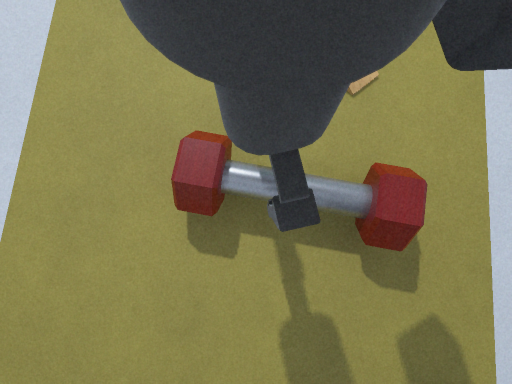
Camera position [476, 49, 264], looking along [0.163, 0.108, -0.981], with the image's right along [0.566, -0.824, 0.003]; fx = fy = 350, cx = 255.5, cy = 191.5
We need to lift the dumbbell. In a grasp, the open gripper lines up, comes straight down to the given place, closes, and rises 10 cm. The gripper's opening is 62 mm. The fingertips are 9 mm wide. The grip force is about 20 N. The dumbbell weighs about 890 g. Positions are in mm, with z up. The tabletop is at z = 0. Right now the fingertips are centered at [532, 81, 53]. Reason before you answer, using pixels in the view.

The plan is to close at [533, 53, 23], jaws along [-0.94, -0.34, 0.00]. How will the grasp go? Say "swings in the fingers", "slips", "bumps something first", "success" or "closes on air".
Open fingertips: [285, 232] and [305, 149]
Their height above the table: 23 mm
Way in: clear.
The fingers overlap it by 14 mm from their tips.
Width at the pads: 24 mm
Once gripped, the pads press on it head-on.
Weight: about 890 g
Center of mass: [295, 188], 1 mm horizontally from the middle of where it's gripped
The pads can hold that.
Answer: success
